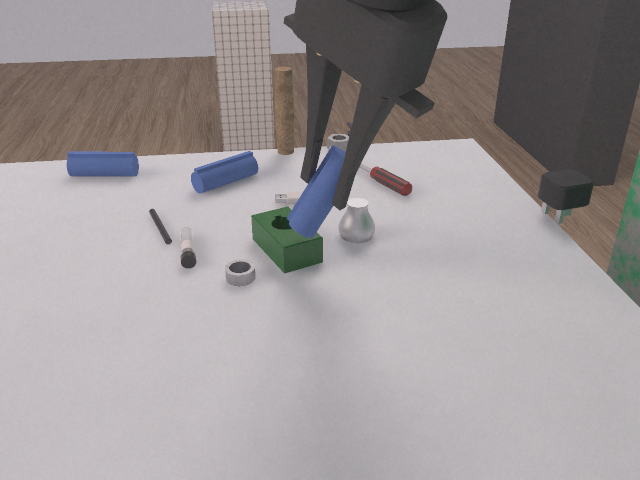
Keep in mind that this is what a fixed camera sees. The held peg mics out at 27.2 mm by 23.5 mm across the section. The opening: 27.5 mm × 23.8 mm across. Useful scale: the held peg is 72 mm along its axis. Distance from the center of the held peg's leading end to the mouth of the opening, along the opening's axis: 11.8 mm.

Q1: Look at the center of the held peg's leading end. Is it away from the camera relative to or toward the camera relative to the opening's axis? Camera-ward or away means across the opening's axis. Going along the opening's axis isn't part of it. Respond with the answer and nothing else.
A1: toward
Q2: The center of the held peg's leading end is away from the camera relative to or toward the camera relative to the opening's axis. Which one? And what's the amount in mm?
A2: toward, 34 mm
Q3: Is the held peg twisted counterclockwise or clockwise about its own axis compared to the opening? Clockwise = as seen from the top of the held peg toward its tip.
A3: counterclockwise
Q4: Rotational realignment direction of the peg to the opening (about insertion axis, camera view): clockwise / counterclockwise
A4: clockwise
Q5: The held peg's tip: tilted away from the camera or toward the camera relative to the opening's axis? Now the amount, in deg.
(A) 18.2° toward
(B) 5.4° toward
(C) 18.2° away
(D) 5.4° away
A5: B
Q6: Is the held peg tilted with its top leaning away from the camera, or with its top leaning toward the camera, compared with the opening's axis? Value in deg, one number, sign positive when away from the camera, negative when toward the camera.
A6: 5.4
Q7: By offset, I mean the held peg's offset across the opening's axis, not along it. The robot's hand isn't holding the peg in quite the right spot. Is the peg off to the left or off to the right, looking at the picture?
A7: It's off to the right.
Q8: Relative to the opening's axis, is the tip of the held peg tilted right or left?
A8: left
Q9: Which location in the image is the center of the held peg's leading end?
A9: (301, 229)
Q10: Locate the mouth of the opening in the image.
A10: (284, 223)
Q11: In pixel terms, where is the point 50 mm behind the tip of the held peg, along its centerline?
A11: (333, 179)
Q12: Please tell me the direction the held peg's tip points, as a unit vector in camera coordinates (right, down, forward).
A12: [-0.52, 0.79, 0.33]
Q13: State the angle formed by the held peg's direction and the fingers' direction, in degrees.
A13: 32.3°
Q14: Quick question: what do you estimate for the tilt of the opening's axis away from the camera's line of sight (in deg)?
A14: 61.7°
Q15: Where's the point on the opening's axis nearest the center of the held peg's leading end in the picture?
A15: (284, 211)
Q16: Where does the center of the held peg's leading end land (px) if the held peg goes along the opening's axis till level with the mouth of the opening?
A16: (301, 241)
